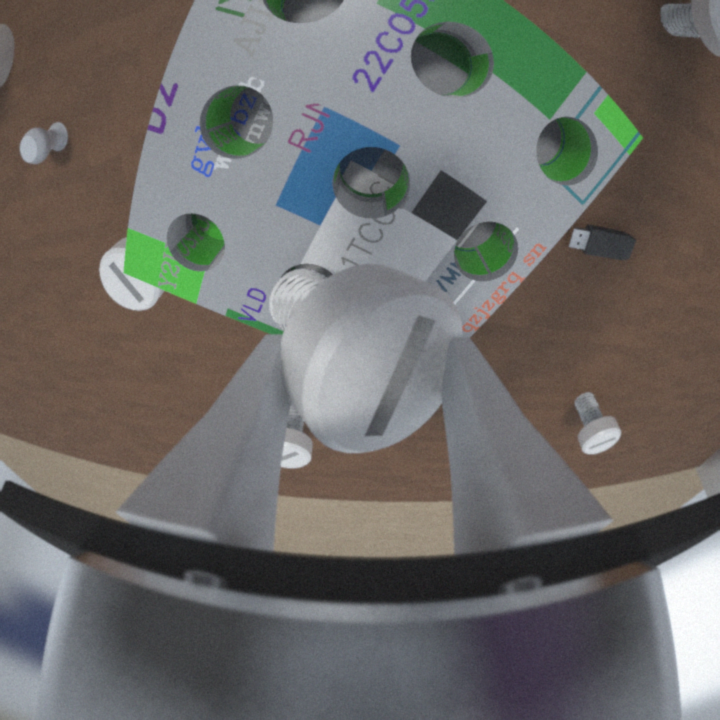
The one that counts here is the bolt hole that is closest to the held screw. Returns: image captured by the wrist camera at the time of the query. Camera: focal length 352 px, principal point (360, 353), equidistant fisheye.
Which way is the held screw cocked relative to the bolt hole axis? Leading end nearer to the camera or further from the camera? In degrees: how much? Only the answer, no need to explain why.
Further, 23°
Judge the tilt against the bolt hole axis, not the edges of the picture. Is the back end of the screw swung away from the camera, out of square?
No
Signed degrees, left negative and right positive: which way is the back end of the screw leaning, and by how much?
+27°
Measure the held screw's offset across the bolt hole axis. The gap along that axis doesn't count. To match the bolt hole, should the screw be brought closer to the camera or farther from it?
Farther
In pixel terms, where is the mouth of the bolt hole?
(309, 291)
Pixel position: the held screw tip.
(299, 299)
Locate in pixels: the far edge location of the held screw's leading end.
(297, 327)
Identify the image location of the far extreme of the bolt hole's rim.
(302, 316)
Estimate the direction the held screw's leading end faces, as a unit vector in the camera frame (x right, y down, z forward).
[-0.52, -0.43, 0.74]
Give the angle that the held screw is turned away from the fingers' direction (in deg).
35°
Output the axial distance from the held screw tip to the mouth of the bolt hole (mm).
10.5 mm
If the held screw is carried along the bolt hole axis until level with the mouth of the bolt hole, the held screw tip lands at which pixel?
(304, 281)
